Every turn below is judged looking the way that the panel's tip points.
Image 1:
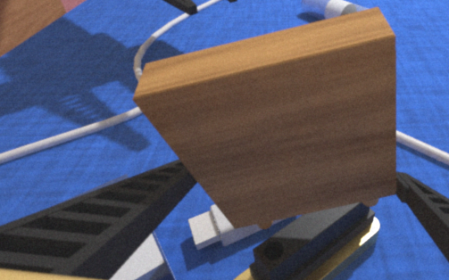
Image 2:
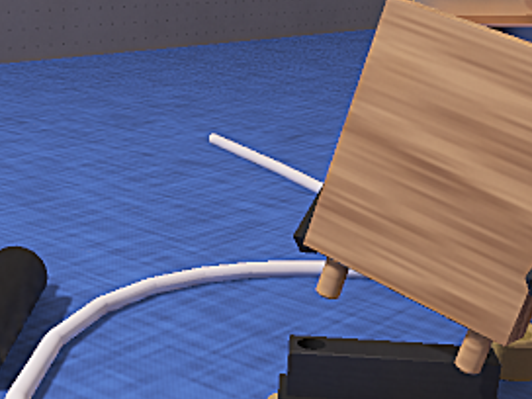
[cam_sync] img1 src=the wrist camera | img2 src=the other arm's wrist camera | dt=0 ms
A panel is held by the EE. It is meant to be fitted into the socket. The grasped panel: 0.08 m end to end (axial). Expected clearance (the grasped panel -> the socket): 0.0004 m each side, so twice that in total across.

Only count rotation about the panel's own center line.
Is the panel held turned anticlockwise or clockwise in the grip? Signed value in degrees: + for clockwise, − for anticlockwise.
-11

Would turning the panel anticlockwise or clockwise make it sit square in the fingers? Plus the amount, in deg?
11 degrees clockwise
